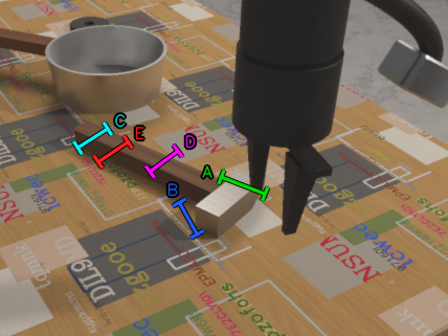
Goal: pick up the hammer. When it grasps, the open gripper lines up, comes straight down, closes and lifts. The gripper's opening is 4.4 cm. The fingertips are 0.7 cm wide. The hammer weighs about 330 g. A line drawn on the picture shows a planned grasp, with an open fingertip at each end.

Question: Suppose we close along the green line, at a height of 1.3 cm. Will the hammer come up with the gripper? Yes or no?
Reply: Yes
